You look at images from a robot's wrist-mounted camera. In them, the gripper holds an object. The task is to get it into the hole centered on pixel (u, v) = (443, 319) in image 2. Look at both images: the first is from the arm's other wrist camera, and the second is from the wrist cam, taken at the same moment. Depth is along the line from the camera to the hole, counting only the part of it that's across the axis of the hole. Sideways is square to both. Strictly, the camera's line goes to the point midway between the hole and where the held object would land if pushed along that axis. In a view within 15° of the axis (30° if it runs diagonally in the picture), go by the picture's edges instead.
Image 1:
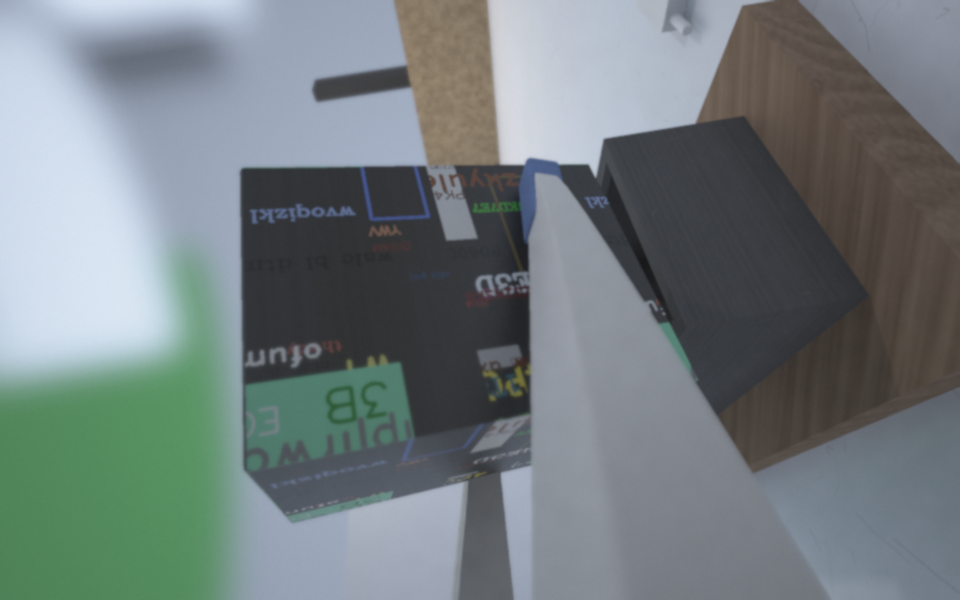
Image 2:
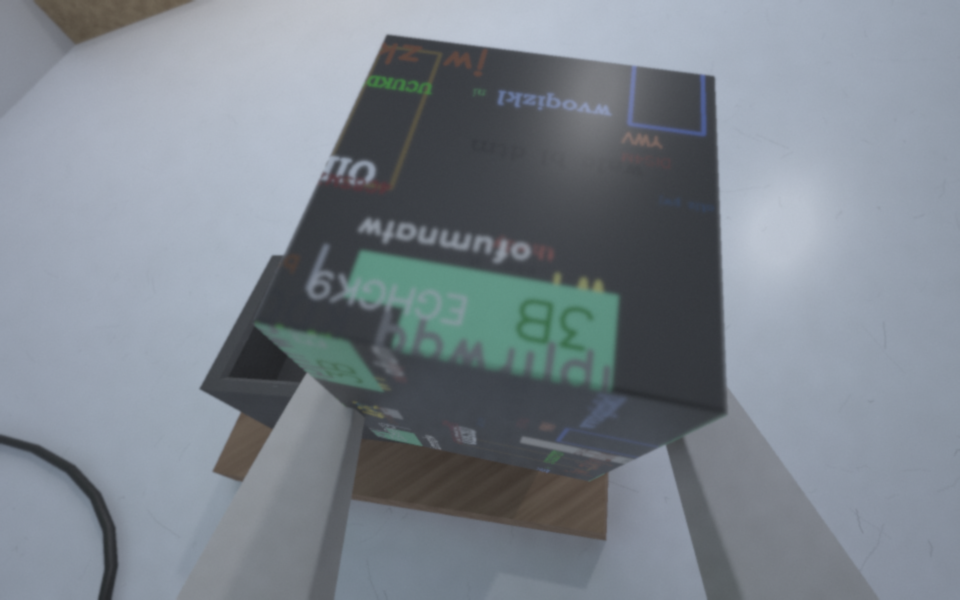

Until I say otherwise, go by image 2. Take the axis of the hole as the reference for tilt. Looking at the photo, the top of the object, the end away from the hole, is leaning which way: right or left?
right

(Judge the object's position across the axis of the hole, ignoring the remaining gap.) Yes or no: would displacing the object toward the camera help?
No

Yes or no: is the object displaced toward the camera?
Yes

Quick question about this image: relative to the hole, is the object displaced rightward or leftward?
It's displaced rightward.

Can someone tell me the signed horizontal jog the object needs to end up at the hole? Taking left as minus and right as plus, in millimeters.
-10.2 mm

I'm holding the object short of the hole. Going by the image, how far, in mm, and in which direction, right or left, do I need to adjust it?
10.2 mm, left

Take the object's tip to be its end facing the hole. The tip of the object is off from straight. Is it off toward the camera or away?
away

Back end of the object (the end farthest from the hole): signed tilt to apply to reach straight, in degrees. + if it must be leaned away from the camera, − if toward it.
15°

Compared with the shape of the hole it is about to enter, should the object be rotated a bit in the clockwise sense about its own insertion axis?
No

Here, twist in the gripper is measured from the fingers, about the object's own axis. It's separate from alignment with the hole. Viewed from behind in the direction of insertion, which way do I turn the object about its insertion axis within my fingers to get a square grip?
Anticlockwise

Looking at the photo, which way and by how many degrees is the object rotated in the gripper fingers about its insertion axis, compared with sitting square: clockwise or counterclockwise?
clockwise, 12°

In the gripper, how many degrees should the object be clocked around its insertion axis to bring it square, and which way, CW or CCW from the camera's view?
12° CCW
